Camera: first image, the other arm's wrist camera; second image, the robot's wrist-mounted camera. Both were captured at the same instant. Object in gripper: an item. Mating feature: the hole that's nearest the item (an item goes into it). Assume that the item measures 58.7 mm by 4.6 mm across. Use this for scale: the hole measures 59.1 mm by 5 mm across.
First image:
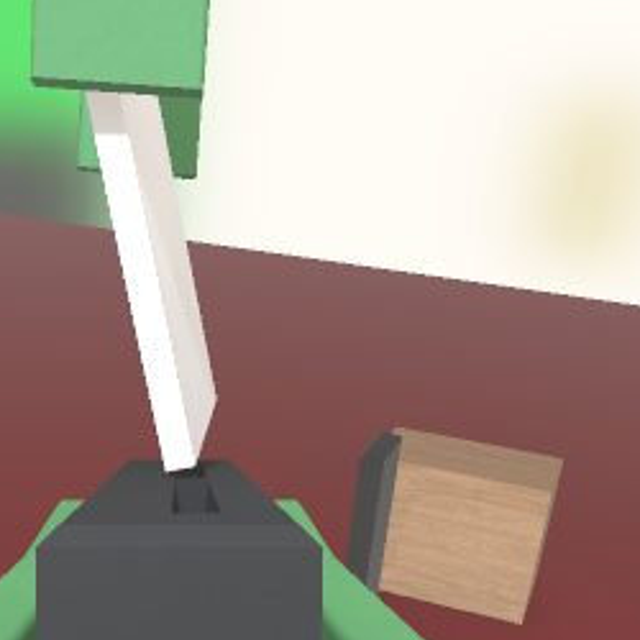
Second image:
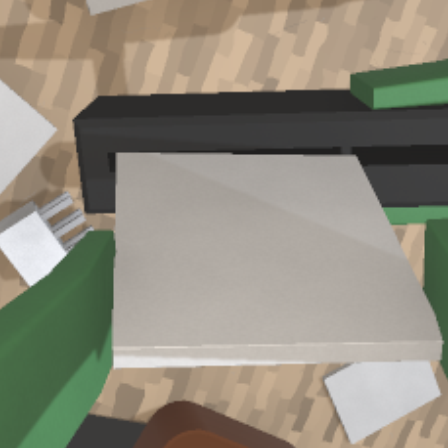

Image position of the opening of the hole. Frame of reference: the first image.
(188, 468)
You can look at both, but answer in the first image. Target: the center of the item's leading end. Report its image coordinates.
(195, 431)
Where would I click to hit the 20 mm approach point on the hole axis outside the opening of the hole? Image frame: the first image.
(188, 356)
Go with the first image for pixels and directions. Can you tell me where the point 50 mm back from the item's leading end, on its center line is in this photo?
(135, 134)
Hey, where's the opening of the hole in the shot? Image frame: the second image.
(224, 159)
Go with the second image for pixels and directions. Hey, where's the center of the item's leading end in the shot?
(238, 162)
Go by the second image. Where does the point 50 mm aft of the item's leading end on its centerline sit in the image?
(265, 277)
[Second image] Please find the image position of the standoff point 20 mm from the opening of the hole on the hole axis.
(216, 182)
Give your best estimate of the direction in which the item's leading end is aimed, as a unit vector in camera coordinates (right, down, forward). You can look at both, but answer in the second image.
[-0.13, -0.58, 0.80]
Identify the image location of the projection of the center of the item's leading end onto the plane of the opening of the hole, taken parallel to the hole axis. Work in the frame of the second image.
(240, 155)
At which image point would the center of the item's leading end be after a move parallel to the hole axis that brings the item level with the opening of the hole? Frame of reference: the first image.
(194, 469)
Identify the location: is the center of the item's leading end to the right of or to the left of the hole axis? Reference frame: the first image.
right
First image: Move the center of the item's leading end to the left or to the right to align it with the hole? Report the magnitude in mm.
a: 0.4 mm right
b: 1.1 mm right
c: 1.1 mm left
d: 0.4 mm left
c
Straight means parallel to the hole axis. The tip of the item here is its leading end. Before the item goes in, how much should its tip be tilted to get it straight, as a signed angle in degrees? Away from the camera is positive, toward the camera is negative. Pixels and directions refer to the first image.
-10°
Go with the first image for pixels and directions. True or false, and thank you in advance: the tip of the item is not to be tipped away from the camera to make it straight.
True
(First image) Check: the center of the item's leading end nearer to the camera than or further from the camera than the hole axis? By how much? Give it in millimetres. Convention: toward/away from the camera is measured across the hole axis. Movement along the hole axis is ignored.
nearer, 4.1 mm
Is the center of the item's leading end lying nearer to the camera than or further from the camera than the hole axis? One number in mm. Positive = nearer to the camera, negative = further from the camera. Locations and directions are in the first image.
4.1
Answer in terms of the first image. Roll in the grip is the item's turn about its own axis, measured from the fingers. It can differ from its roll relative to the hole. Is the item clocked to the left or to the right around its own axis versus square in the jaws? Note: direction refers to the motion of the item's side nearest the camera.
left
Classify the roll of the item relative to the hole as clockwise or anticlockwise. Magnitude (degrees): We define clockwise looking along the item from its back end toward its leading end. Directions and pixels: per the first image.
clockwise, 6 deg
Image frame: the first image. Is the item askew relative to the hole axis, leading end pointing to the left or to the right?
right
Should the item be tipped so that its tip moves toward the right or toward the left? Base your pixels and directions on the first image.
Its tip should move toward the left.
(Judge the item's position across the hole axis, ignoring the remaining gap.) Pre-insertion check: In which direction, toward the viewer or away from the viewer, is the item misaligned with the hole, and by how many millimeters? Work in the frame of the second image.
Toward the viewer, 2.3 mm
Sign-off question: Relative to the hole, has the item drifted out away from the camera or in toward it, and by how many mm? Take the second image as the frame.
In toward the camera, 2.3 mm
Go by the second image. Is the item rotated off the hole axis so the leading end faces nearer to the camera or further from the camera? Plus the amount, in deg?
nearer, 8 deg
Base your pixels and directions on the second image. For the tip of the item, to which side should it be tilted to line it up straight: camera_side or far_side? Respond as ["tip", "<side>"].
["tip", "far_side"]
